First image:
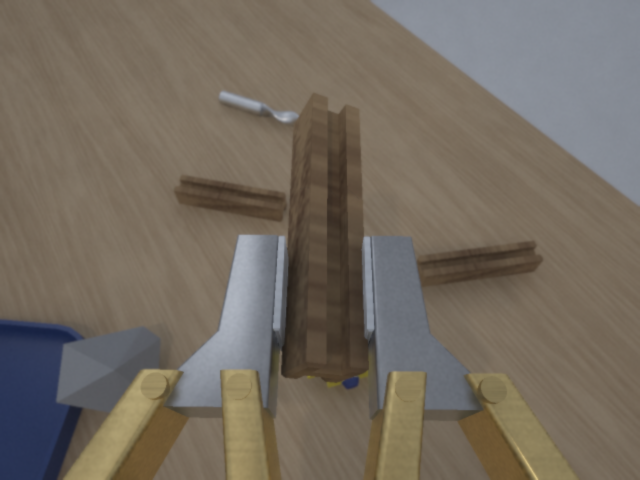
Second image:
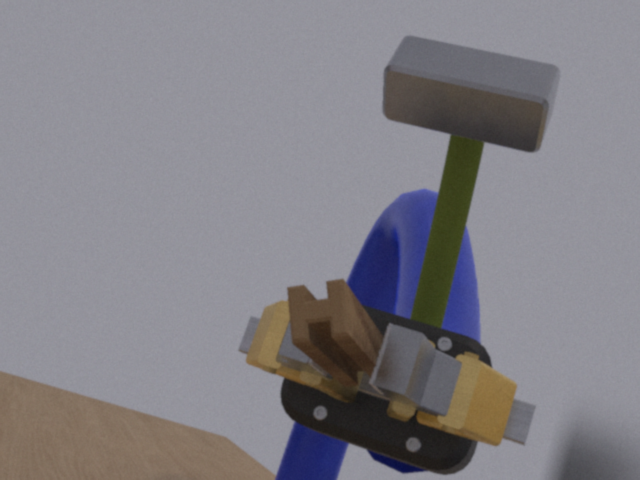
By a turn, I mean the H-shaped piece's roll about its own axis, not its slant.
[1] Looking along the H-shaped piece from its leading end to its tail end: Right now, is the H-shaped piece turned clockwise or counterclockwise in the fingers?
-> Counterclockwise
